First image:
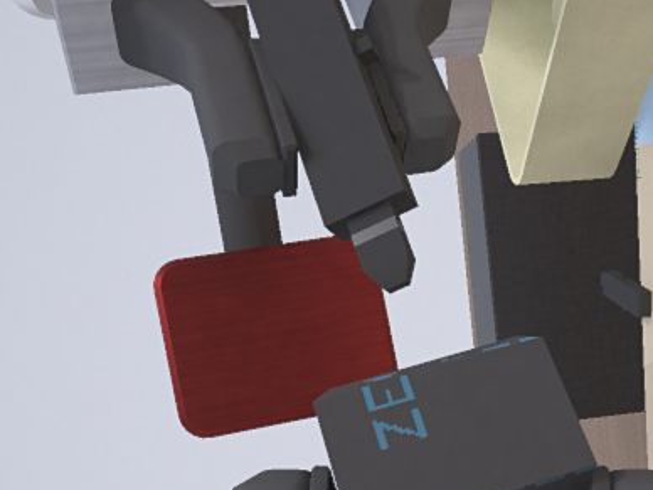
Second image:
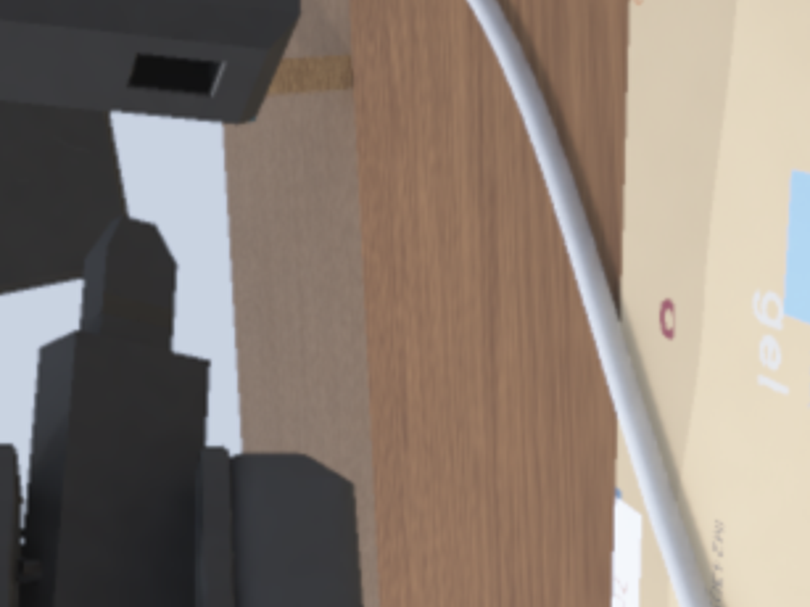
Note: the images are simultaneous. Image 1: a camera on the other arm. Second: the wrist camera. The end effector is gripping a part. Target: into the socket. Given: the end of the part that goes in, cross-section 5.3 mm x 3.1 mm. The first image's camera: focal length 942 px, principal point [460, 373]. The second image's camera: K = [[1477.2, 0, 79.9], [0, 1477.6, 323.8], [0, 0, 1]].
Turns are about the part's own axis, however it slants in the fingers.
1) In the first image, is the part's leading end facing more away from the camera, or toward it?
Toward

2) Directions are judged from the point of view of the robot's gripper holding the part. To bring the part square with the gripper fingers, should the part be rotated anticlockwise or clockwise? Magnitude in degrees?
Anticlockwise, 29°

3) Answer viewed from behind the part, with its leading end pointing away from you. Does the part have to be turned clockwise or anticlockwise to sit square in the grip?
Anticlockwise
